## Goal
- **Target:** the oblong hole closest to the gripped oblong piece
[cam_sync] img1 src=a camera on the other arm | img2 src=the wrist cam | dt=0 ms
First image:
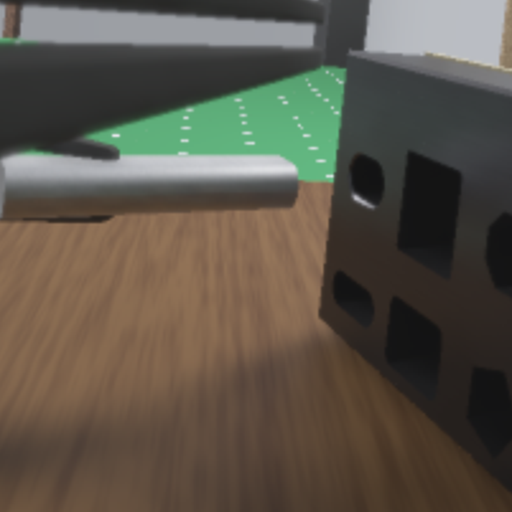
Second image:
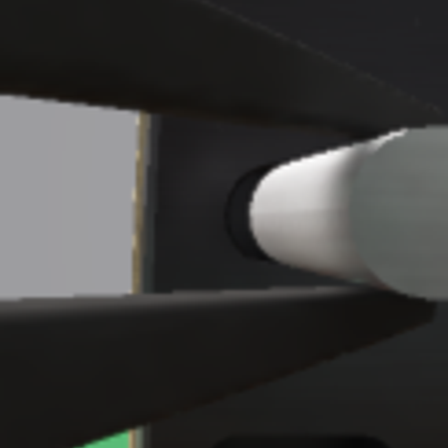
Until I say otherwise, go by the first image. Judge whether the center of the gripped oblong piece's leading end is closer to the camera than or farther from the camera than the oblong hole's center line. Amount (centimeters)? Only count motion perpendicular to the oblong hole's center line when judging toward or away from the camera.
0.01 cm closer
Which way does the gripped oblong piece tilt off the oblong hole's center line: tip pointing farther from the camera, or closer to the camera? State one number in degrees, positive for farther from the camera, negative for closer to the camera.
0
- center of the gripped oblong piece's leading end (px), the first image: [283, 181]
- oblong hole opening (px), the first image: [365, 180]
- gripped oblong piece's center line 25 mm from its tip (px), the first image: [214, 182]
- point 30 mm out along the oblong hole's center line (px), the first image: [291, 181]
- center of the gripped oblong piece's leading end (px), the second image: [338, 216]
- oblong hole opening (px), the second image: [308, 216]
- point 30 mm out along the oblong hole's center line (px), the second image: [335, 216]
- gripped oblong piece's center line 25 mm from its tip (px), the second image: [367, 216]
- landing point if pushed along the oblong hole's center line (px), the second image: [308, 216]
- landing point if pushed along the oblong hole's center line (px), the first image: [365, 180]
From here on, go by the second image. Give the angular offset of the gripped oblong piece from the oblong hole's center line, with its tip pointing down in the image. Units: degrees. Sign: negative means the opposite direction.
0
